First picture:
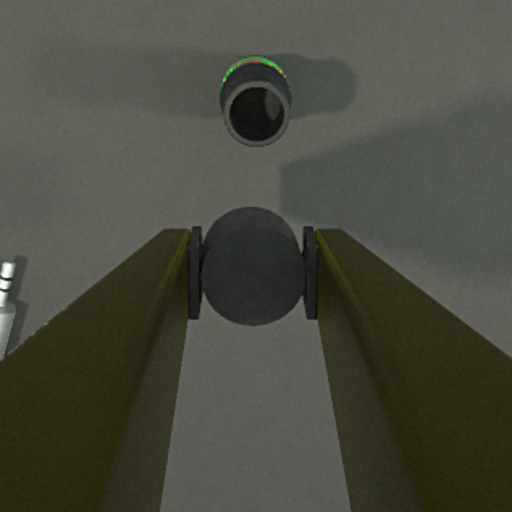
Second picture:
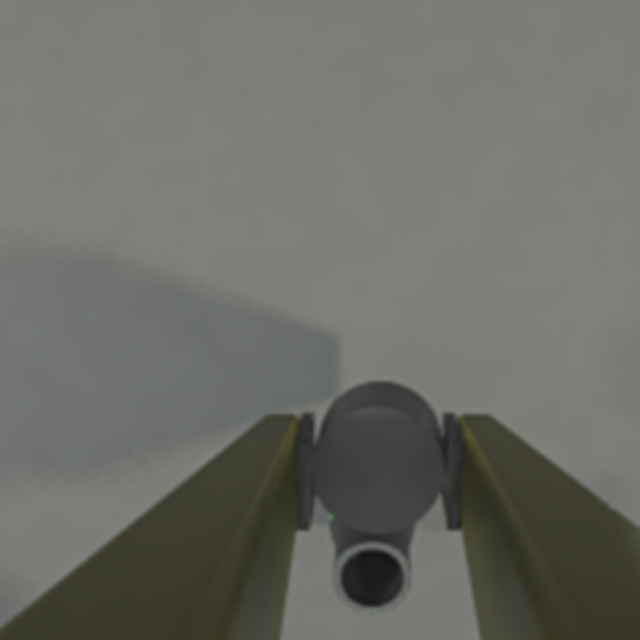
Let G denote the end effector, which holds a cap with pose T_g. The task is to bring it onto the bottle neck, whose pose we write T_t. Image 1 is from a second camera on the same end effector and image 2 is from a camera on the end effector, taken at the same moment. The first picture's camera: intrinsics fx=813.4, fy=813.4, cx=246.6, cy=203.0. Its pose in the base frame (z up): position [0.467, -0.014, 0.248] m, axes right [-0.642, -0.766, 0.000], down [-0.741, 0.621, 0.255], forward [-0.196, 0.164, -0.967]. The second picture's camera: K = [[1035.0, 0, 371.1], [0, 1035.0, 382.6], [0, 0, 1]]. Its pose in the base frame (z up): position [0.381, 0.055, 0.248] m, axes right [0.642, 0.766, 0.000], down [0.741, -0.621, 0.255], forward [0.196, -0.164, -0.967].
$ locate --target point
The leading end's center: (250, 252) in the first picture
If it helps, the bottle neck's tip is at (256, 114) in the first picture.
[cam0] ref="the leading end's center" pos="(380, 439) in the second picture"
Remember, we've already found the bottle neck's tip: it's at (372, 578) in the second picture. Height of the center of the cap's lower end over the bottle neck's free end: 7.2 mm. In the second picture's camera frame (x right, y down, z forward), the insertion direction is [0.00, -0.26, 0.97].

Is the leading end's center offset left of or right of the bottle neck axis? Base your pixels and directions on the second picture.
right

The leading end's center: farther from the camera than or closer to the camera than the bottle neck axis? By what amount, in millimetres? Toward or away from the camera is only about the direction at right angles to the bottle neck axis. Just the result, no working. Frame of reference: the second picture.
closer, 29.4 mm

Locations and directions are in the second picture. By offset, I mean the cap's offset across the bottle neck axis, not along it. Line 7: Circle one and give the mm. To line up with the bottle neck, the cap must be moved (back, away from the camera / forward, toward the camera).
Back, away from the camera, 29.4 mm

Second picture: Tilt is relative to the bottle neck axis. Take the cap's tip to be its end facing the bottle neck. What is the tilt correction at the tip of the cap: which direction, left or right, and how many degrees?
Left, 2°

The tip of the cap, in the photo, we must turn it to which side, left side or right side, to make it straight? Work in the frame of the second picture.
left

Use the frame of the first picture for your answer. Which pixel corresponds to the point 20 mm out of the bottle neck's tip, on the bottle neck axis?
(257, 129)

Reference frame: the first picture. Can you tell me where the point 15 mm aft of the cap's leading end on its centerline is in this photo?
(253, 275)

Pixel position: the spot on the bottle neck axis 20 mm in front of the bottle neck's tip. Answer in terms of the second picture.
(372, 630)

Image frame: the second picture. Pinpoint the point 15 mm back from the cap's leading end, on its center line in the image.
(377, 469)

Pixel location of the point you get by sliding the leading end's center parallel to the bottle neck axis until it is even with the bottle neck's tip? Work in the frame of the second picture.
(380, 427)

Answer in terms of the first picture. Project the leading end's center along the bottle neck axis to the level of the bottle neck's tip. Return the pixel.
(250, 242)

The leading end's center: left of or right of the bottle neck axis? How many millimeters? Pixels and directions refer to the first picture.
left, 1.4 mm

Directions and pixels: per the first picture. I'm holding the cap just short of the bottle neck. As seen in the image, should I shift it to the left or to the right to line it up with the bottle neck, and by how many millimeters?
To the right, 1.4 mm
